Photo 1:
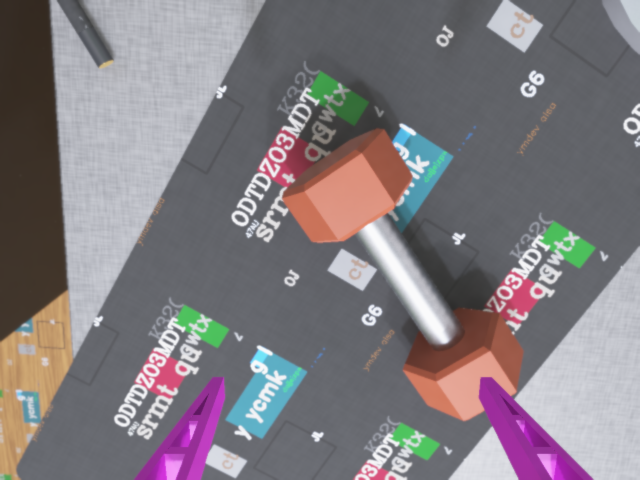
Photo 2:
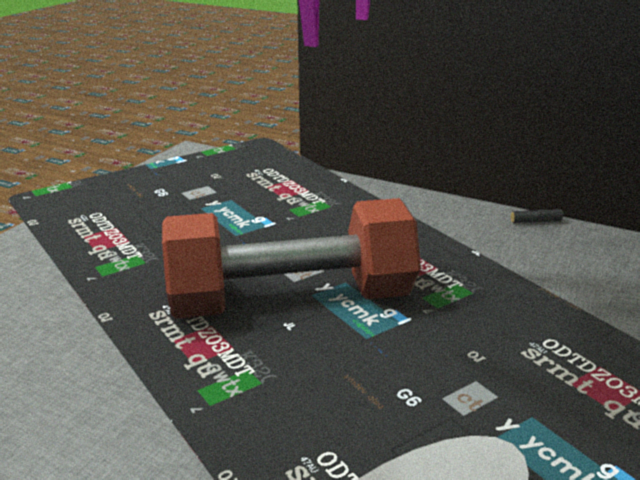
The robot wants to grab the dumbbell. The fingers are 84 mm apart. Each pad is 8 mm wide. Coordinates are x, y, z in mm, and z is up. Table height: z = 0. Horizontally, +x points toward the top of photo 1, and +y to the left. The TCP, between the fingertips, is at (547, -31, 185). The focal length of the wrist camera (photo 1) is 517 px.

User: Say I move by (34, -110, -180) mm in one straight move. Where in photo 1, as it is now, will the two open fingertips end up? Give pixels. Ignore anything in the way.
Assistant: (441, 188) and (572, 188)

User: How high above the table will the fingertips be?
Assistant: 5 mm

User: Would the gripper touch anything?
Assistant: No

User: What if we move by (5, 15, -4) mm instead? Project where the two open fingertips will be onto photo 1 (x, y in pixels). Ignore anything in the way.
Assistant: (179, 369) and (430, 369)

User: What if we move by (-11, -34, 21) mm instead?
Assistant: (327, 459) and (610, 459)
